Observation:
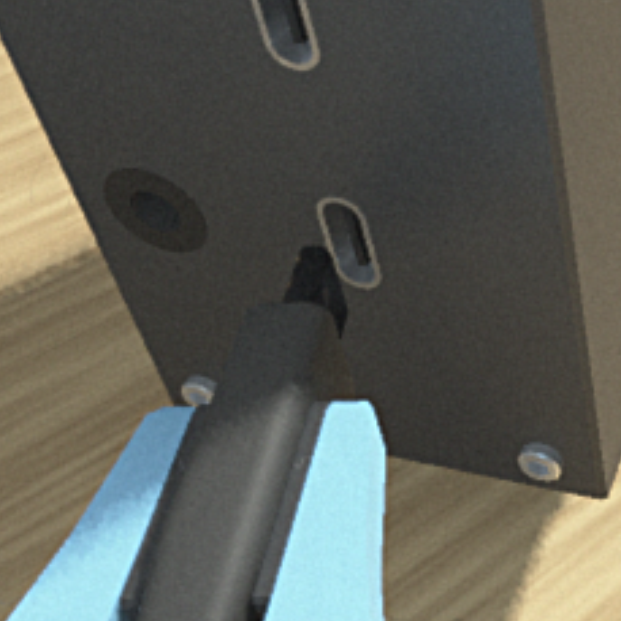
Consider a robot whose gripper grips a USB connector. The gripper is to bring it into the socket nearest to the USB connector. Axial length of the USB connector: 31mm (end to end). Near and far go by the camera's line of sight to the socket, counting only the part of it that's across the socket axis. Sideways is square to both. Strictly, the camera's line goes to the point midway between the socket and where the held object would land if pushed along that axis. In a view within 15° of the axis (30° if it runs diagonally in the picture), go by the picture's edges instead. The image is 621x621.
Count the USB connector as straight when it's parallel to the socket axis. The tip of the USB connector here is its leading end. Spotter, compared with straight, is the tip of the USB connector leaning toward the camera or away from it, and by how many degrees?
Away from the camera, 9.1°

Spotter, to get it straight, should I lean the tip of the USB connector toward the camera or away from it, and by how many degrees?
Toward the camera, 9.1°

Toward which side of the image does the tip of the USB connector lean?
Left

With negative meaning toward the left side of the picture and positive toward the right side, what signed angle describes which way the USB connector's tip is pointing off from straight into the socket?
-11.8°
